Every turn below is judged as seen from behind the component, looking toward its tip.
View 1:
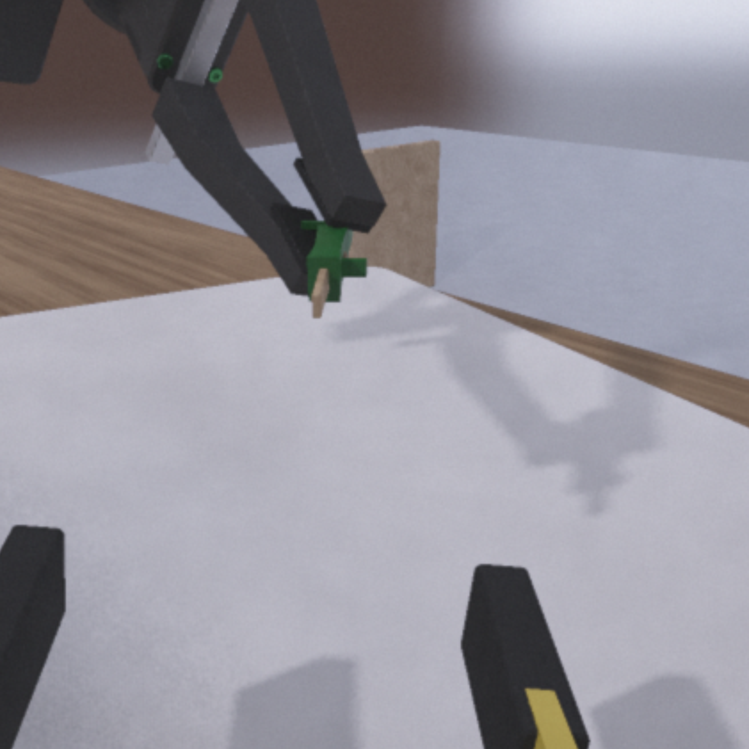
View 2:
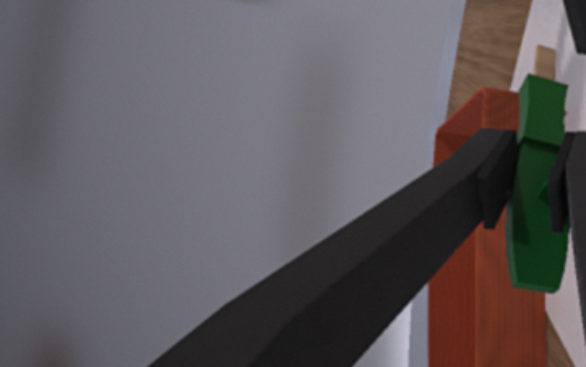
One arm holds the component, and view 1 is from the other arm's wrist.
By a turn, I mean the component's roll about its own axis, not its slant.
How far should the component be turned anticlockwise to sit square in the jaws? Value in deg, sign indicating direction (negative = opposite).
29
